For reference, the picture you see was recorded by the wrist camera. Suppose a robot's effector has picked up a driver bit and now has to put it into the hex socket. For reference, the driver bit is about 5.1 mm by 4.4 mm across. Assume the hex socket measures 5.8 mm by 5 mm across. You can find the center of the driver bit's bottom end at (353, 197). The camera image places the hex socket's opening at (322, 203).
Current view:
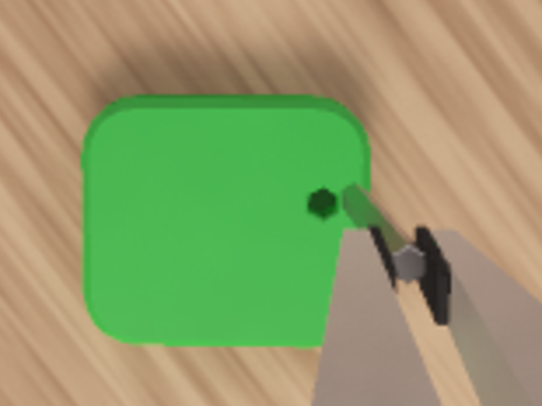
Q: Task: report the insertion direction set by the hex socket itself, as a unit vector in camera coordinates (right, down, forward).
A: [0.05, -0.15, 0.99]
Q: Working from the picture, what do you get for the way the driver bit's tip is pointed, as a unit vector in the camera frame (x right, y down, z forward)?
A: [0.01, -0.15, 0.99]
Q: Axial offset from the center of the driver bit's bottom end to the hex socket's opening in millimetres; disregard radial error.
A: Can't tell exactly from nearly end-on: probably 7 to 28 mm. A side view would settle it.
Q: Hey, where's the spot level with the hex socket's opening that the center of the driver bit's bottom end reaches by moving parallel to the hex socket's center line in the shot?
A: (344, 183)
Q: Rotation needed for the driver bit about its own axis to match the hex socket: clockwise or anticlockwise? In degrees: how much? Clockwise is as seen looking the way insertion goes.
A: Hard to tell from this view: probably between 10 degrees clockwise and 19 degrees anticlockwise. I'd look again from closer, or from another side.
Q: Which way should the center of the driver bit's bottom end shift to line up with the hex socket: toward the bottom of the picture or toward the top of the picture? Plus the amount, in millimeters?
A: Down, 3.7 mm
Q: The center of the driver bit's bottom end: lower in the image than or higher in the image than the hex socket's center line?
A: Higher
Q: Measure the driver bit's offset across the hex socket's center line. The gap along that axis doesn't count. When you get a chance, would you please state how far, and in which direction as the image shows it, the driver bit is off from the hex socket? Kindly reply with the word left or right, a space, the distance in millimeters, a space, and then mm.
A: right 3.8 mm
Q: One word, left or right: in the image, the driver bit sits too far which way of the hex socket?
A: right
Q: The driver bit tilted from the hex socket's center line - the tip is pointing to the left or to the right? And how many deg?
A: Left, 2 degrees
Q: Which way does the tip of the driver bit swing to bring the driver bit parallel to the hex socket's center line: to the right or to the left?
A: Right
